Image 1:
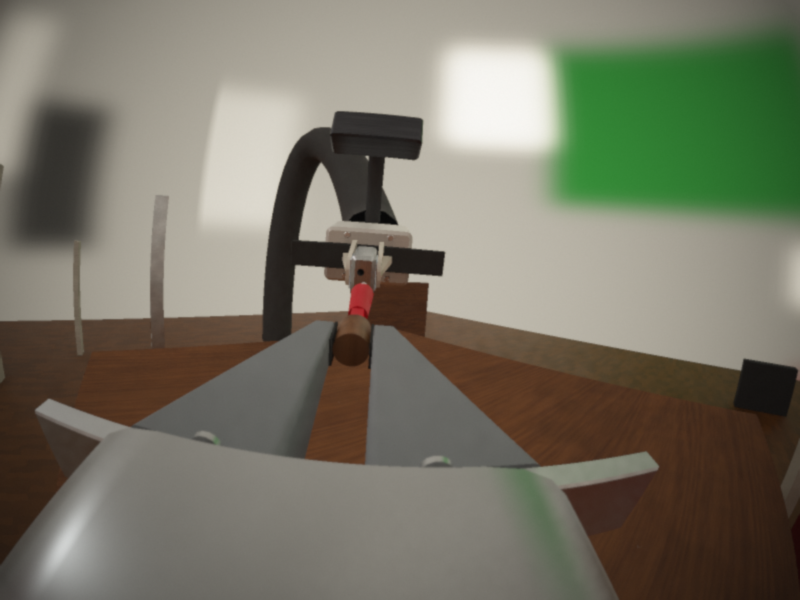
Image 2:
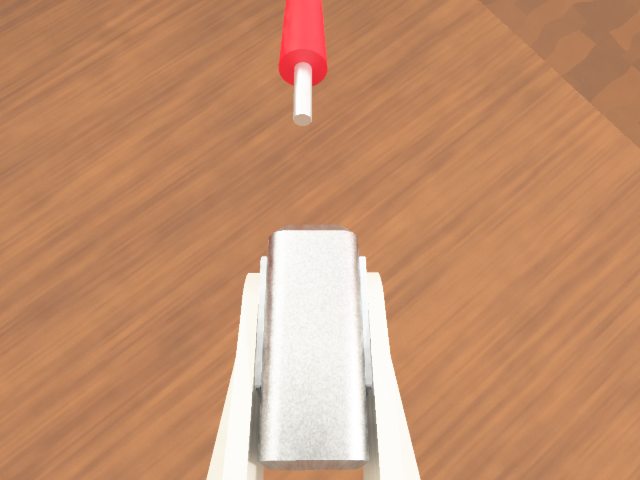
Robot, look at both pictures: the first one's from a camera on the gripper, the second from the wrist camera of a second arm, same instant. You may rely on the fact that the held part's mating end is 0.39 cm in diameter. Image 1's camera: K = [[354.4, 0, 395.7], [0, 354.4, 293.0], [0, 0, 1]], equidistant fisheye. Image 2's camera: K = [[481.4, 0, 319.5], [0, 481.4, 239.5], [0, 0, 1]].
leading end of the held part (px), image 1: x=363, y=286
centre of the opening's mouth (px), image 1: x=360, y=272
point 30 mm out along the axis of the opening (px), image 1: x=357, y=285
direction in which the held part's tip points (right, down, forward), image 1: [-0.03, -0.29, 0.96]
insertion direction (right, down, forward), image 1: [-0.03, -0.29, 0.96]
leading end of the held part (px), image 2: x=302, y=120
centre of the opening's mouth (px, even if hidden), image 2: x=320, y=245
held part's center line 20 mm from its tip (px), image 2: x=303, y=53
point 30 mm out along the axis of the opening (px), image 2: x=319, y=119
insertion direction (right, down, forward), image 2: [0.01, 0.88, -0.47]
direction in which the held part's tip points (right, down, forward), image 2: [0.01, 0.88, -0.47]
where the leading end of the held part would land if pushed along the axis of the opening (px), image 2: x=300, y=245
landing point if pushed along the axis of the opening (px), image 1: x=366, y=272
